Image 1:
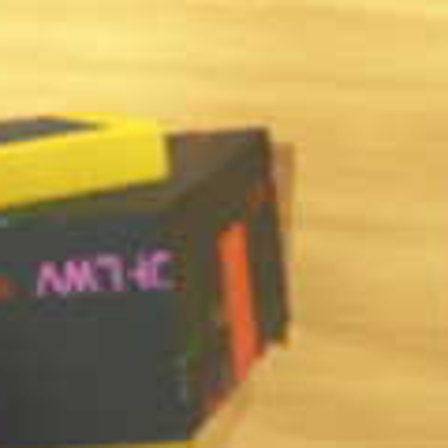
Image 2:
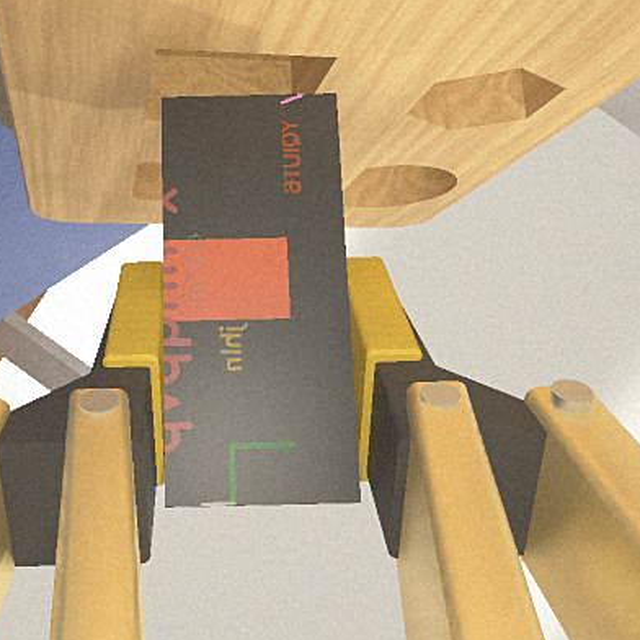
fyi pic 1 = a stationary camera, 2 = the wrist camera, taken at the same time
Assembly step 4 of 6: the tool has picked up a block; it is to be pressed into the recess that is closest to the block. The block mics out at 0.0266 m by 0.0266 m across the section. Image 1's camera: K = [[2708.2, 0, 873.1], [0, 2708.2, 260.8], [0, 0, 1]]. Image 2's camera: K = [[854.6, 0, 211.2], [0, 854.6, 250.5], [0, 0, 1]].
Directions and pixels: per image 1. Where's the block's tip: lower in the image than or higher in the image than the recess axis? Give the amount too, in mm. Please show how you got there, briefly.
Leading end at (180,231), recess at (187,237)
Gap along the axis ≈ 6.2 mm
Pushed straight in, it lands at (191,222)
Its miss has a component of 15.7 px up in the image
Scale that way ≈ 7.25 px/mm
Offset = 15.7 / 7.25 = 2.2 mm
=> higher, 2.2 mm
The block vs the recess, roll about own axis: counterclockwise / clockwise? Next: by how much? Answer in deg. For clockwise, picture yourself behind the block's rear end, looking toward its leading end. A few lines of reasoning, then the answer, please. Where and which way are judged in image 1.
Across its leading end, its midline runs from (168,132) to (192,328)
Matched to the recess, that would run from (184,132) to (176,328)
So it's rolled about 9° counterclockwise
=> counterclockwise, 9 deg
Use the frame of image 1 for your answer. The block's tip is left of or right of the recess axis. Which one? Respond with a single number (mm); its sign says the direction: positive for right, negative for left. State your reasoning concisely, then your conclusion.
Leading end at (180,231), recess at (187,237)
Gap along the axis ≈ 6.2 mm
Pushed straight in, it lands at (191,222)
Its miss has a component of 4.8 px right
Scale that way ≈ 7.42 px/mm
Offset = 4.8 / 7.42 = 0.6 mm
=> 0.6
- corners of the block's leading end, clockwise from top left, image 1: (68,139), (269,125), (291,321), (93,334)
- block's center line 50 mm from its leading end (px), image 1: (80,315)
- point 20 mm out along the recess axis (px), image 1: (151,268)
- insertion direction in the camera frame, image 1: [-0.02, -0.21, 0.98]
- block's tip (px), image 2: (245,127)
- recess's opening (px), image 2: (232,91)
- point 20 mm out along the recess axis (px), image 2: (235,205)
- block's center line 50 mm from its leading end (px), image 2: (256,433)
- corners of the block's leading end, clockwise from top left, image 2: (161,96), (336,92), (316,153), (170,156)
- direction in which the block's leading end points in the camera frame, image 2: [-0.02, -0.97, 0.23]
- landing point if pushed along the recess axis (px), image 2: (244,92)
